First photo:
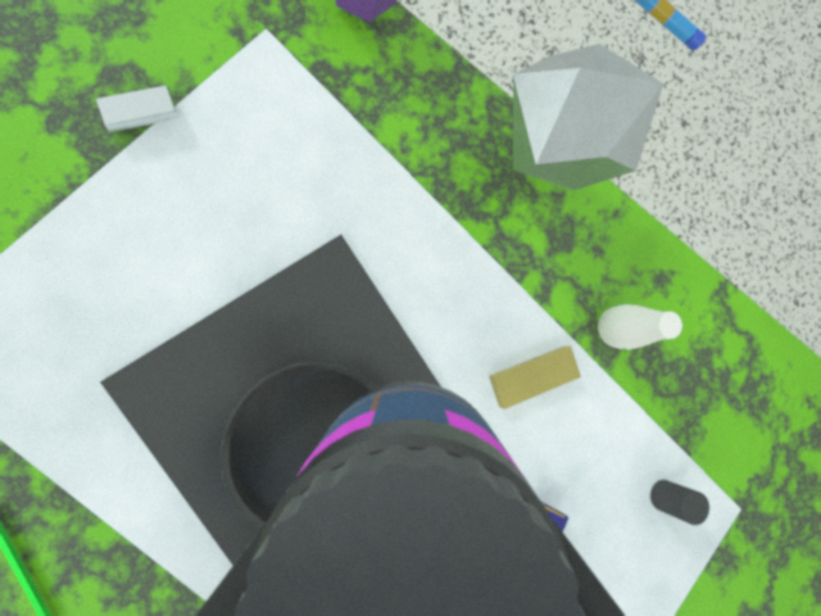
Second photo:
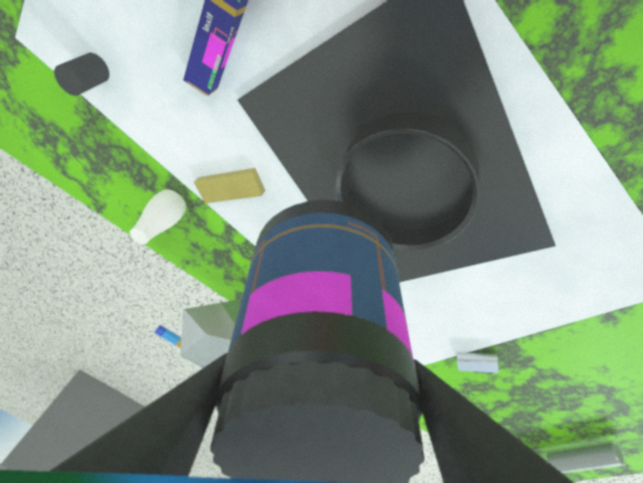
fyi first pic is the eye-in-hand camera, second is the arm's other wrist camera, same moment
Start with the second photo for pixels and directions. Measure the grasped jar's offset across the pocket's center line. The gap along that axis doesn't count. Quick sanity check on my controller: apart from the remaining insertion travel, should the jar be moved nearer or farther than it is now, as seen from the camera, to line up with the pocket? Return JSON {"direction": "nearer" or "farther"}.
{"direction": "nearer"}
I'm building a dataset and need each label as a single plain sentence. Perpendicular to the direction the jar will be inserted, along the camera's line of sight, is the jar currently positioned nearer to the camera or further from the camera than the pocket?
It is positioned further from the camera.
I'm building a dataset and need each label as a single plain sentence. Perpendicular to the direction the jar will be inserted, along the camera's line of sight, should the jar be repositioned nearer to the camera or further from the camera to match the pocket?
It should be repositioned nearer to the camera.
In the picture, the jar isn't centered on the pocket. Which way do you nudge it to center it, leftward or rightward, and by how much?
Rightward, 28.9 mm
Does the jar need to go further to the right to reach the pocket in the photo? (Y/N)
Y
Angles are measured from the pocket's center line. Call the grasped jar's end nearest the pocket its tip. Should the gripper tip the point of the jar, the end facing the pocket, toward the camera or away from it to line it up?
Toward the camera
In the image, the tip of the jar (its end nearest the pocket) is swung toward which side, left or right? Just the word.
left
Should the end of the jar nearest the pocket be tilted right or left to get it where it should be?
right
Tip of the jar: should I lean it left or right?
Right.
